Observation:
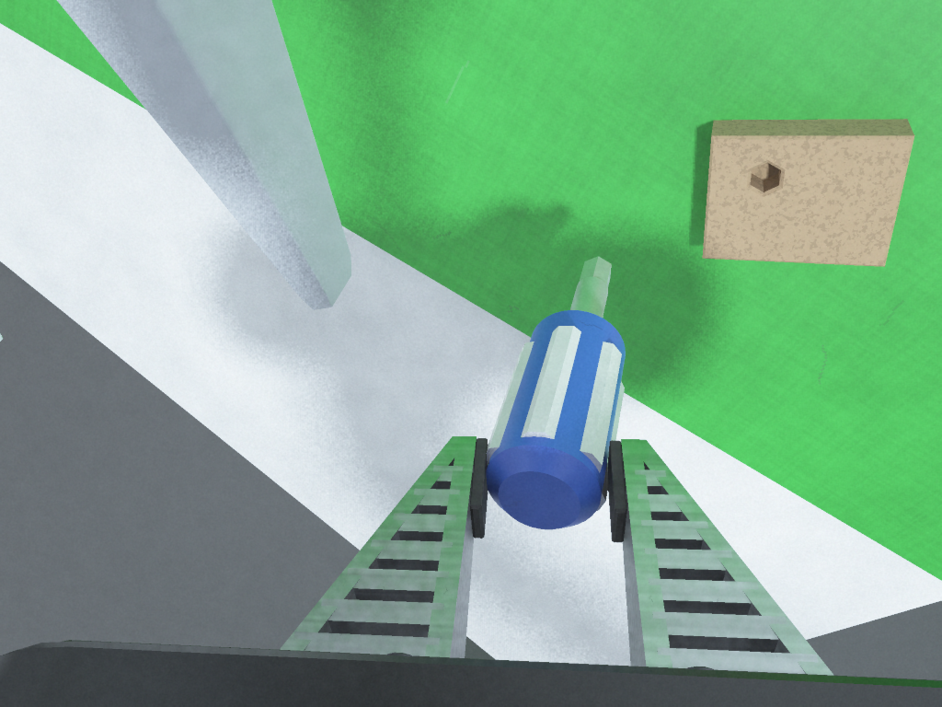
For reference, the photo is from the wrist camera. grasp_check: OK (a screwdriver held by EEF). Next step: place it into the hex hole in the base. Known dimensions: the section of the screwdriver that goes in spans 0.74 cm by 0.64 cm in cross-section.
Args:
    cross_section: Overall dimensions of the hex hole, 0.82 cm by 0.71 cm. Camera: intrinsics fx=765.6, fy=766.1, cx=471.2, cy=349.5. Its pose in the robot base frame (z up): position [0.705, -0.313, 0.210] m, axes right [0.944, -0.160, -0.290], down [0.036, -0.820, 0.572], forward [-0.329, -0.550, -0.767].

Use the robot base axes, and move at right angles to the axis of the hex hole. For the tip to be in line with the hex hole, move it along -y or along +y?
+y
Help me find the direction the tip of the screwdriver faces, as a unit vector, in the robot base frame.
[-0.03, 0.02, -1.00]
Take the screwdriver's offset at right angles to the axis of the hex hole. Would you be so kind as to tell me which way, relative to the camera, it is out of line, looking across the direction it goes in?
Away from the camera
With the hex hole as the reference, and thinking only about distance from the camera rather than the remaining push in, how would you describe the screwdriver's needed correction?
Closer to the camera
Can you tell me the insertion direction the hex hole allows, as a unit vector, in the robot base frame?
[0.00, 0.00, -1.00]
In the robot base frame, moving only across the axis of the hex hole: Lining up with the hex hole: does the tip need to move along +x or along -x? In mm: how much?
+x, 37.8 mm
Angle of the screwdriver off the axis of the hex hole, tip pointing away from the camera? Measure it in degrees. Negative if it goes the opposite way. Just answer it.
-1
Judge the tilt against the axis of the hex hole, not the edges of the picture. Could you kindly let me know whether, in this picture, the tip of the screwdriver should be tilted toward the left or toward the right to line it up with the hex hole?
The tip should be tilted toward the right.
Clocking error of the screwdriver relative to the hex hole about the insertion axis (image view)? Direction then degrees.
CW 4 deg
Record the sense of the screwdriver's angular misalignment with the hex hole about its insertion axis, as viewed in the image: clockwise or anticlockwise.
clockwise
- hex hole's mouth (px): (765, 178)
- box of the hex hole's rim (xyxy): [750, 164, 781, 192]
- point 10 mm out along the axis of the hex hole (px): (765, 195)
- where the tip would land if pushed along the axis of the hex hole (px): (618, 206)
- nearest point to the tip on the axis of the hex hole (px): (766, 242)
